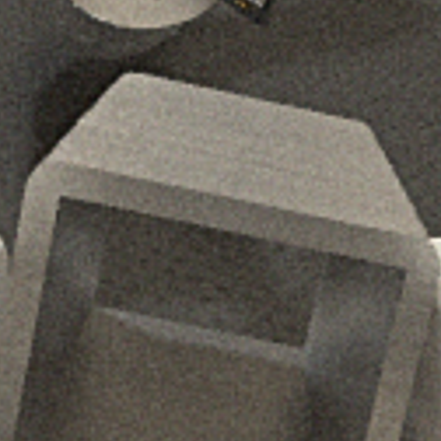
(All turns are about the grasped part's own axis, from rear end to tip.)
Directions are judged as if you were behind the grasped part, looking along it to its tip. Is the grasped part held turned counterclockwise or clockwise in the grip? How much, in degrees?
11.8 deg clockwise

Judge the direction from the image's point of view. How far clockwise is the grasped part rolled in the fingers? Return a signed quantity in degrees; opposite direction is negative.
+11.8
